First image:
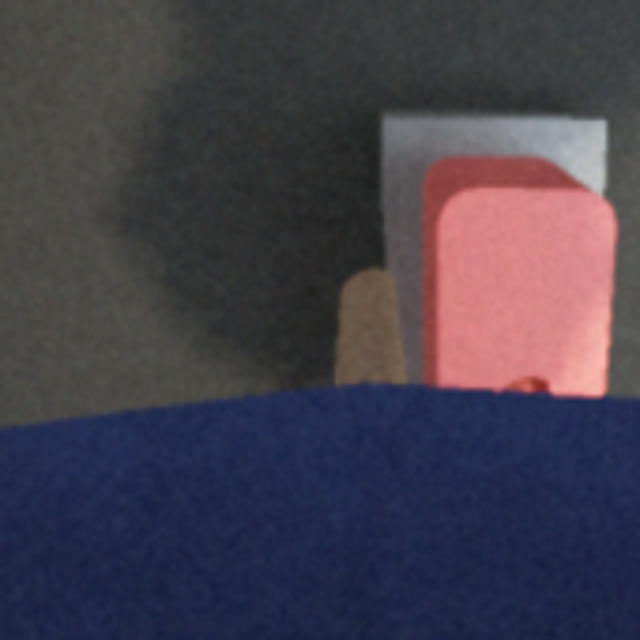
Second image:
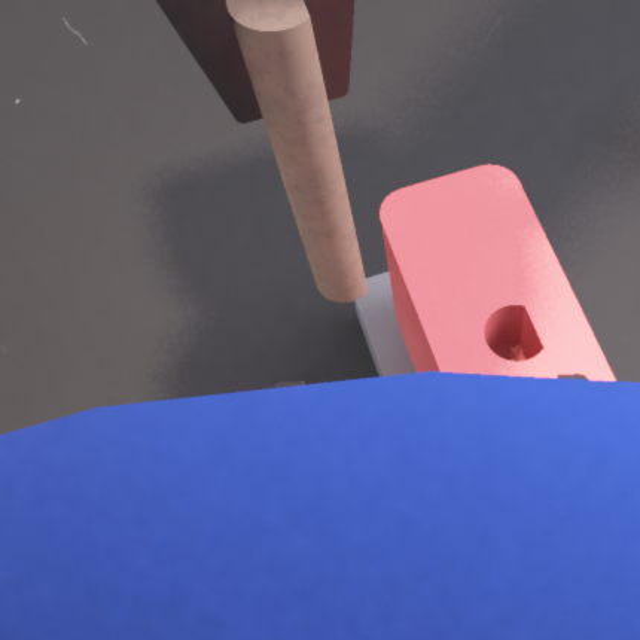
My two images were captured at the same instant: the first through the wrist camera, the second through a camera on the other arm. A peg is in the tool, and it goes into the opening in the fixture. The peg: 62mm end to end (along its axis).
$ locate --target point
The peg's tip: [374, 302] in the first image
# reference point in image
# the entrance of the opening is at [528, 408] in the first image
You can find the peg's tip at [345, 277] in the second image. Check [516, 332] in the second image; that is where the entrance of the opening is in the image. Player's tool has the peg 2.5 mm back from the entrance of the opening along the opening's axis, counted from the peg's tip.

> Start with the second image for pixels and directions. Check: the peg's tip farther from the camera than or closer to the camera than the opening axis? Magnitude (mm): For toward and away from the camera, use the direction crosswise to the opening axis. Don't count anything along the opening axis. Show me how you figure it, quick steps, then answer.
The second image: leading end at [345, 277], opening at [516, 332]
The first image: leading end at [374, 302], opening at [528, 408]
Let g be the gap along the axis, d the offset away from the second image's camera, and s the offset to the right in the second image
s ≈ -33.4 mm
In the second image it looks 6.6 mm out along the axis: 0.5 g + 0.85 d + 0.19 s = 6.6
In the first image it looks -27.4 mm out along the axis: 0.44 g - 0.7 d + 0.56 s = -27.4
Solving: g = 2.3 mm, d = 13.9 mm
So: 13.9 mm farther

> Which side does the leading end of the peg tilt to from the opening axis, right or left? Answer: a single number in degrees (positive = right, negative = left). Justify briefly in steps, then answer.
Leading end at [345, 277]
50 mm back along its center line: [293, 74]
If it were straight, that would be at [293, 74]
The difference has a component of 0.0 px right
At about 7.2 px/mm, that's 0.0 / 7.2 = 0.0 mm
Its rear end leans asin(0.0 / 50) = 0° that way
So: 0
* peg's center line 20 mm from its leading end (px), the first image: [376, 340]
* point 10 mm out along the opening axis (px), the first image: [537, 431]
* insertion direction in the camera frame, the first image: [-0.06, -0.46, 0.88]
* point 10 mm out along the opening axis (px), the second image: [519, 305]
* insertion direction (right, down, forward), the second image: [-0.01, 0.36, 0.93]
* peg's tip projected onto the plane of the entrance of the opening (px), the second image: [346, 284]
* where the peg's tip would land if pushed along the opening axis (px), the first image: [373, 297]

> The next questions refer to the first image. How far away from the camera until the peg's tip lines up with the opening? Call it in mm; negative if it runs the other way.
+28.8

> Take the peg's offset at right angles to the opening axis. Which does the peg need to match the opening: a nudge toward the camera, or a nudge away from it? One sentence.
It needs a nudge away from the camera.
